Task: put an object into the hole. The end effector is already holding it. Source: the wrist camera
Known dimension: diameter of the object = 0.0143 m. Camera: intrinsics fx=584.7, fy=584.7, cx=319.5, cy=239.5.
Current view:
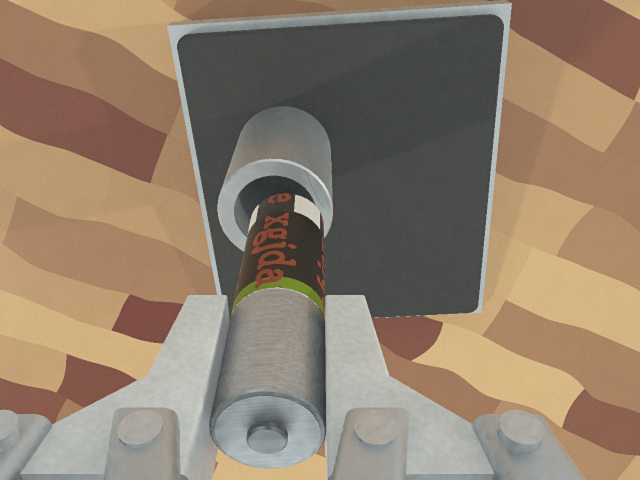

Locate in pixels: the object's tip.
[287, 225]
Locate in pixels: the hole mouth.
[275, 213]
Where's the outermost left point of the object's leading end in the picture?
[250, 220]
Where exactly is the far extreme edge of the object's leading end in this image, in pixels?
[283, 255]
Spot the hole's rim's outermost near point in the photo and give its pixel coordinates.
[279, 176]
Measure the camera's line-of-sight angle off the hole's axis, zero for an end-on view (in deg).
28 degrees
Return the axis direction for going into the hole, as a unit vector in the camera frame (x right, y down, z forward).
[0.00, -0.51, 0.86]
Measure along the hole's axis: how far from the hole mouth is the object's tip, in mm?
8 mm
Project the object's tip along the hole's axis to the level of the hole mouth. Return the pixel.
[289, 206]
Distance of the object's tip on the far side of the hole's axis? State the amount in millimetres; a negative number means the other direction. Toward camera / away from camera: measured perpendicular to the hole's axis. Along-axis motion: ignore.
-2
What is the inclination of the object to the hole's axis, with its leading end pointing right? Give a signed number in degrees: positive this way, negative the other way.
0
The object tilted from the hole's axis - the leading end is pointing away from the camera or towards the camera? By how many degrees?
Towards, 1 degree
